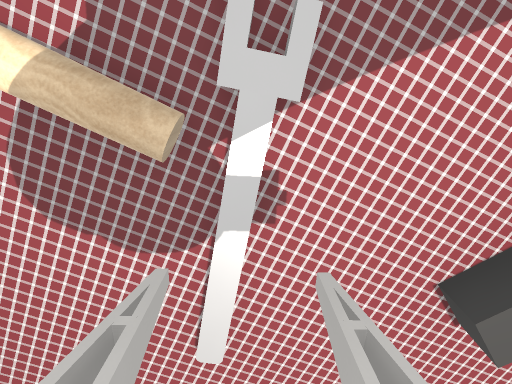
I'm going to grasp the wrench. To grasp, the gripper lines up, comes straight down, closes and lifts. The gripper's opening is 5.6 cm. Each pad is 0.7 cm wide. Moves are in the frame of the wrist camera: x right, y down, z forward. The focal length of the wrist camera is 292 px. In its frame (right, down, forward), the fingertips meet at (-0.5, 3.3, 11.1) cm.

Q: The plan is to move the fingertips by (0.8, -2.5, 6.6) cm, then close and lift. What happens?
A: It's held firmly, and lifts cleanly.

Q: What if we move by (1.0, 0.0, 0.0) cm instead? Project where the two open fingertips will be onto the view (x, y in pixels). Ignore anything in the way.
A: (196, 275) and (343, 278)

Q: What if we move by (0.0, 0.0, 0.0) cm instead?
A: (168, 276) and (316, 279)

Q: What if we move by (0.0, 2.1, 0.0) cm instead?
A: (169, 332) and (317, 334)

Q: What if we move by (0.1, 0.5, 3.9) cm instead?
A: (192, 264) and (302, 267)

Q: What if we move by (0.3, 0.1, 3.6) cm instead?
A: (197, 256) and (308, 259)

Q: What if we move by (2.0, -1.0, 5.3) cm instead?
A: (232, 230) and (331, 233)

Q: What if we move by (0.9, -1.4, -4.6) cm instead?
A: (146, 270) and (395, 276)
